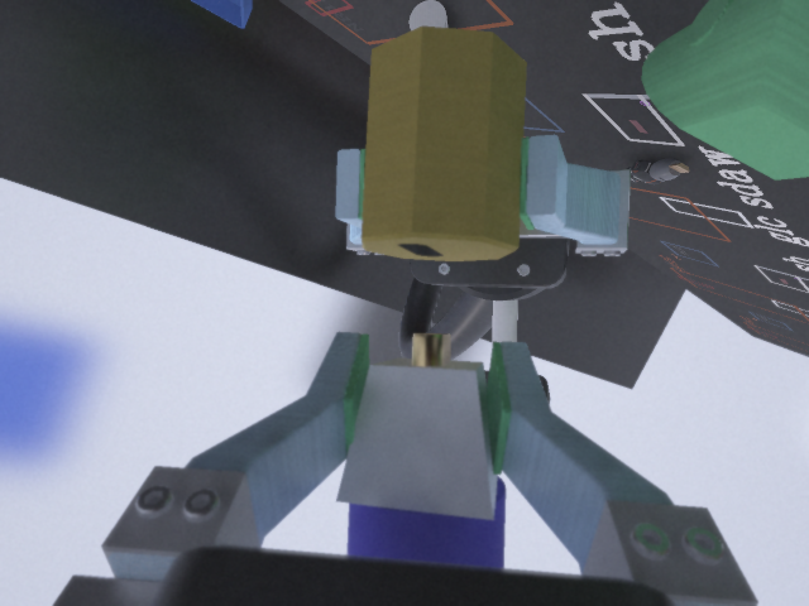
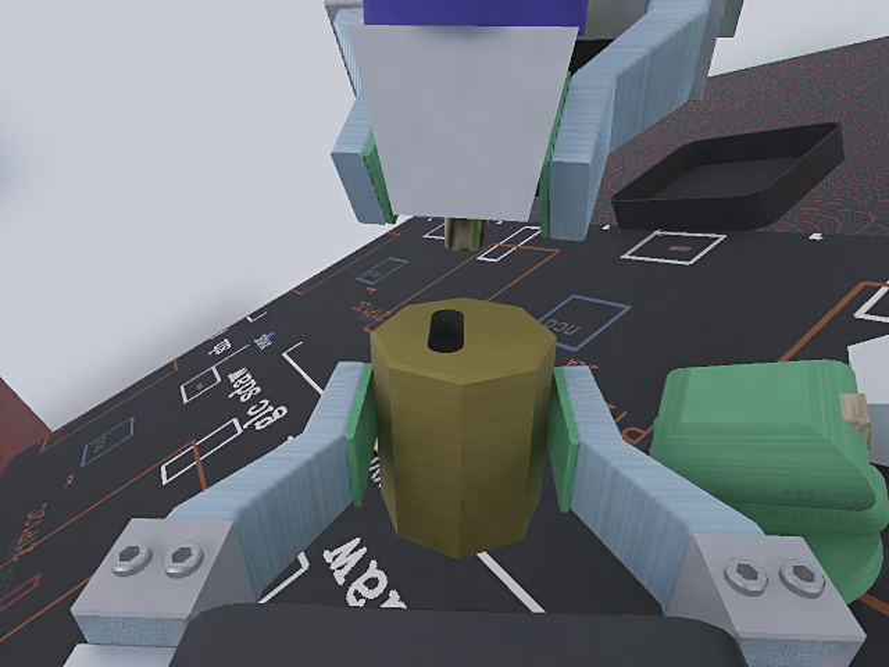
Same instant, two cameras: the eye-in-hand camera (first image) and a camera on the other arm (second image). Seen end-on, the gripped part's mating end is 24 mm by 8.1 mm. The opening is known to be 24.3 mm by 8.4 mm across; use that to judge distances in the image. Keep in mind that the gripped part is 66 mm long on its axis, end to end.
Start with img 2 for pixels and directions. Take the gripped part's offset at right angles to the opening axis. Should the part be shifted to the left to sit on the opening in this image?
Yes

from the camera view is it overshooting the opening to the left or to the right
to the right

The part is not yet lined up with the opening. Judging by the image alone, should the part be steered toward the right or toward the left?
Toward the left
